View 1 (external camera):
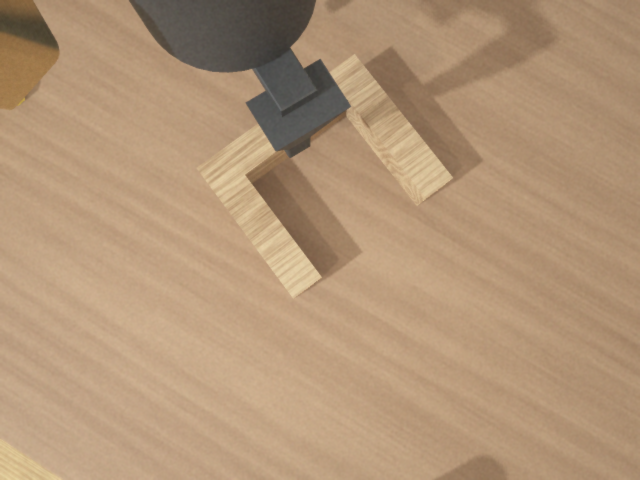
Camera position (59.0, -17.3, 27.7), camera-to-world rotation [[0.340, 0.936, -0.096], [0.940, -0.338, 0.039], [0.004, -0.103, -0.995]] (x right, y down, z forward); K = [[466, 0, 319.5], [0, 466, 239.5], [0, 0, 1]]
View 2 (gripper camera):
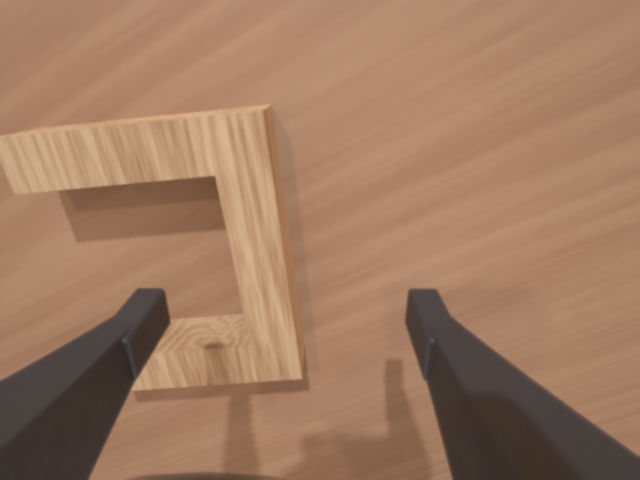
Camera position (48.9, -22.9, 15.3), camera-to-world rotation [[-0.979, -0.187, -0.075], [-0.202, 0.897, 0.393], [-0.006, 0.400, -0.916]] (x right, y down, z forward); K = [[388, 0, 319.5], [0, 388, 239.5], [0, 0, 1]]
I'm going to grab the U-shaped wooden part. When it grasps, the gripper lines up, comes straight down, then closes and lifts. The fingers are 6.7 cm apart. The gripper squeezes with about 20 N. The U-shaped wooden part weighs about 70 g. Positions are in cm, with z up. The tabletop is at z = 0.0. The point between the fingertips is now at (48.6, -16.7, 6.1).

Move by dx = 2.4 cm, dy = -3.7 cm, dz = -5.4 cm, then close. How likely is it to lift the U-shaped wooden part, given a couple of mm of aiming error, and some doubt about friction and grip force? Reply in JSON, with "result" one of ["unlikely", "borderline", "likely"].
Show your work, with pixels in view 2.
Open fingertips: (160, 130) and (342, 129)
Their height above the table: 0.7 cm
Way in: a finger hits the U-shaped wooden part at (114, 125).
Answer: {"result": "unlikely"}

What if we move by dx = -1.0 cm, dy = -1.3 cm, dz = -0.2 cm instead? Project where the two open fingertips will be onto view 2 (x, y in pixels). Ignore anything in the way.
(210, 269) and (453, 269)

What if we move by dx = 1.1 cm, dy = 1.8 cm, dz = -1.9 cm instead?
(154, 313) and (350, 313)

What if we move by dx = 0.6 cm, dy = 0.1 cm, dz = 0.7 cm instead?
(135, 320) and (388, 320)

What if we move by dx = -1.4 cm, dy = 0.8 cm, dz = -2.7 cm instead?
(234, 291) and (422, 291)
